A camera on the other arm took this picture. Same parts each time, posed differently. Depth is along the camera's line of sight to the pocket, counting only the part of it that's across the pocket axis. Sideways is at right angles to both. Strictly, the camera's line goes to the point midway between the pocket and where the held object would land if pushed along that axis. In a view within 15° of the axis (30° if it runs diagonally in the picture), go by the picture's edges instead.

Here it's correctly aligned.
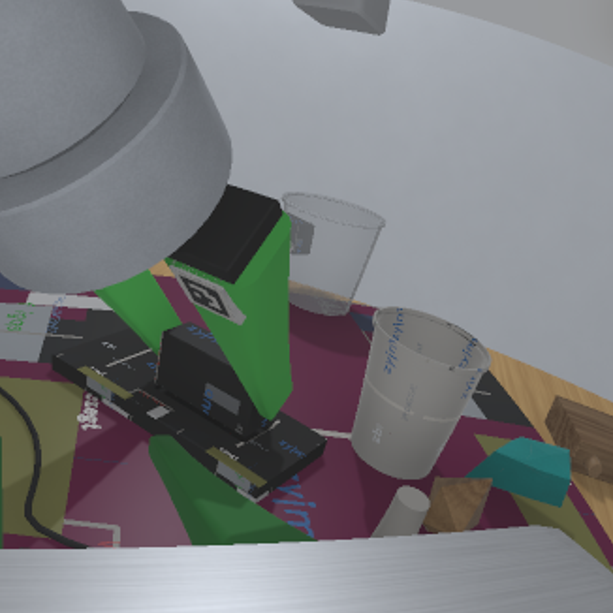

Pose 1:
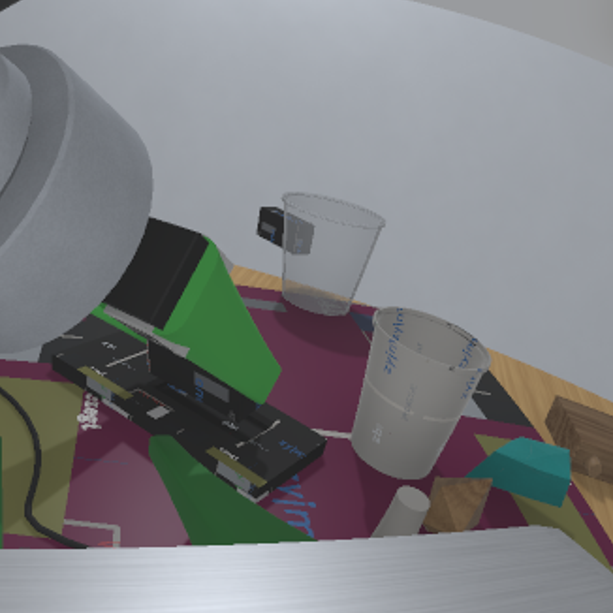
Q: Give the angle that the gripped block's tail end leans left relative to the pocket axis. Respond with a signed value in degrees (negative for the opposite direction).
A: 8
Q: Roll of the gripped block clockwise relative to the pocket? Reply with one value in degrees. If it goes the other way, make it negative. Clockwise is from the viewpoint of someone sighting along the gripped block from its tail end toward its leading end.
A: 0
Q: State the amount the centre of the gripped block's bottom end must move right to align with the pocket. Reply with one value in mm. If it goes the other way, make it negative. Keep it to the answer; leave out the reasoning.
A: 4
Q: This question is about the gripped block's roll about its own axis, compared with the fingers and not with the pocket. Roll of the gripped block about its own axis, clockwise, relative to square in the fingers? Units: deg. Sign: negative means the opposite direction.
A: 0
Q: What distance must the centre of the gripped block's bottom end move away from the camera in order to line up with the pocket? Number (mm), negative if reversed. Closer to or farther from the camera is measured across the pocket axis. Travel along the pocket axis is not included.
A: -2
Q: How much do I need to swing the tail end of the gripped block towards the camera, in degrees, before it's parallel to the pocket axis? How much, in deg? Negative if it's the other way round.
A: -9
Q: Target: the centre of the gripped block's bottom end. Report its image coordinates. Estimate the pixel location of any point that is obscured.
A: (205, 387)
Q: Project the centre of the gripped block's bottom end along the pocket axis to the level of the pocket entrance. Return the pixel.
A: (203, 399)
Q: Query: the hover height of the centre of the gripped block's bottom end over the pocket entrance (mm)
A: 6 mm

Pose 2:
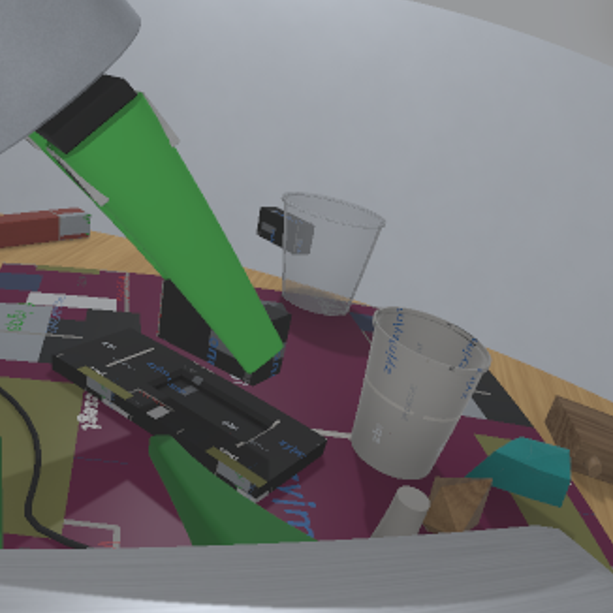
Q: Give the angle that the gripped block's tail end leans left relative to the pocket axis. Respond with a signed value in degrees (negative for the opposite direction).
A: 1
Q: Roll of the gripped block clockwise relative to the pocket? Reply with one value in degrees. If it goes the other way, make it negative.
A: 1
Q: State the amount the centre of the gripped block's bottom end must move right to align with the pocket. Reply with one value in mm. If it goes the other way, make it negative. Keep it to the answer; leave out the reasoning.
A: 2
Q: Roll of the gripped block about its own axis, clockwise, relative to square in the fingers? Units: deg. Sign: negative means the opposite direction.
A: -26
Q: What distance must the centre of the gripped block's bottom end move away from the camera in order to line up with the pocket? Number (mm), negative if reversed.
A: 2
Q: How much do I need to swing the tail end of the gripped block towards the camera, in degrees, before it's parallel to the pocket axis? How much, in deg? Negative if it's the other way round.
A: 1
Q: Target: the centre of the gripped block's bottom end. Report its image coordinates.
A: (216, 354)
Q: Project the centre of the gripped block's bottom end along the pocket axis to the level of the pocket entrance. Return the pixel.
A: (207, 405)
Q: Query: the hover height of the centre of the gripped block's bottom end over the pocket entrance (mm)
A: 24 mm

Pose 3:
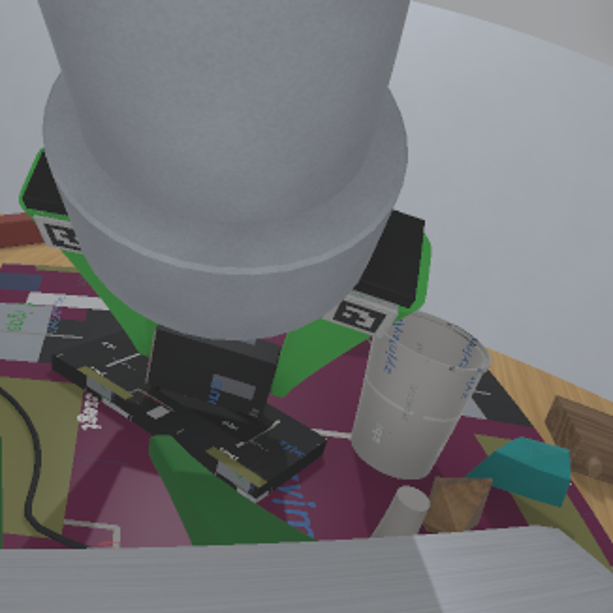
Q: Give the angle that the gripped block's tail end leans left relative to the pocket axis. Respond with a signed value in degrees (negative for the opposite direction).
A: -2
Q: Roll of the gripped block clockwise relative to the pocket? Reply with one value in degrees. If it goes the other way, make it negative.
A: -28
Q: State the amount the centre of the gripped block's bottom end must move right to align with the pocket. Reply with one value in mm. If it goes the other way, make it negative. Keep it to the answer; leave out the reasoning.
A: 3
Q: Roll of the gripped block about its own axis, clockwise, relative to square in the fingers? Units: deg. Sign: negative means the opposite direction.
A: 0
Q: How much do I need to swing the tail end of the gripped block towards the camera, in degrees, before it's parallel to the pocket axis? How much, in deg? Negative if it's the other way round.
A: -1
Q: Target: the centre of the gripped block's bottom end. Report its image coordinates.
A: (207, 390)
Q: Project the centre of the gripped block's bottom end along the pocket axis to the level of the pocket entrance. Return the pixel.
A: (204, 402)
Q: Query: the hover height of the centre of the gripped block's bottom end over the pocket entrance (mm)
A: 6 mm
